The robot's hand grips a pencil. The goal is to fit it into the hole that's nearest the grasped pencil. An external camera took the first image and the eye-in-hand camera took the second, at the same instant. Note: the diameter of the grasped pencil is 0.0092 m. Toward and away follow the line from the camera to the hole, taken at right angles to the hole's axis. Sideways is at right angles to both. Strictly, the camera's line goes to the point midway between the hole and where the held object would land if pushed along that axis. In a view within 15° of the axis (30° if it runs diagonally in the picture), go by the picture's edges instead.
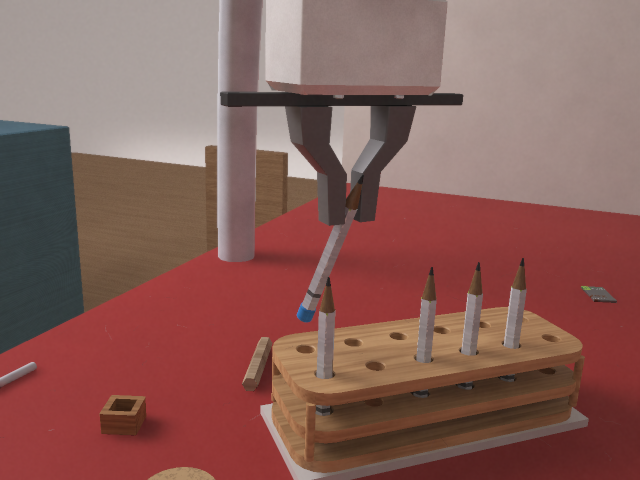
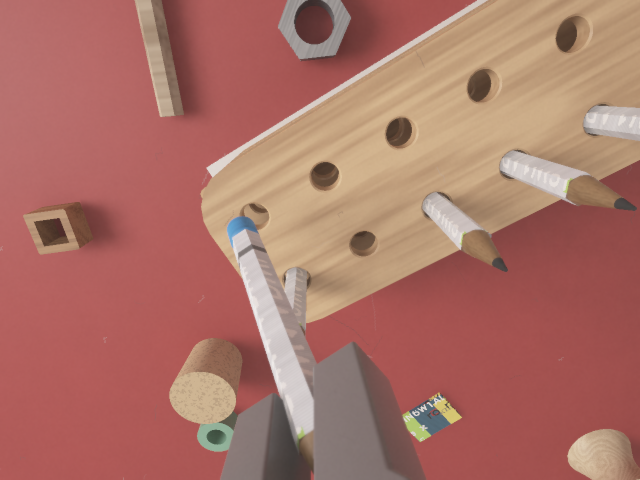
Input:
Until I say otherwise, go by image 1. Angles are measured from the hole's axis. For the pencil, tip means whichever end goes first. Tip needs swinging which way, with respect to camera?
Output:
Toward the camera.
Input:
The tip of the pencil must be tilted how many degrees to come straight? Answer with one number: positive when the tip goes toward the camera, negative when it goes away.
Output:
+14°
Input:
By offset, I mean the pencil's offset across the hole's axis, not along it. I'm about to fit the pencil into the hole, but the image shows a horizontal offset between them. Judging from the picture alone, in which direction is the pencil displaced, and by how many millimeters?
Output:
Left, 1.7 mm.
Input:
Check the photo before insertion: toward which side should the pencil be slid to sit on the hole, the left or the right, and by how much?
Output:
The right, 1.7 mm
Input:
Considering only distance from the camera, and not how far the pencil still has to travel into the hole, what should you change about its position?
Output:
Move it closer to the camera
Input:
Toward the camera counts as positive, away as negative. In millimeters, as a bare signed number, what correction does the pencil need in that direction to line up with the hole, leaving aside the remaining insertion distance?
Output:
2.6
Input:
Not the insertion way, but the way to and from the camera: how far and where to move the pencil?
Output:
2.6 mm closer to the camera
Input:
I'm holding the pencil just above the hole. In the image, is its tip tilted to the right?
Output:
No
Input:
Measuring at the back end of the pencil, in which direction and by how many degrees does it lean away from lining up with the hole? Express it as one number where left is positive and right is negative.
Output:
-17°
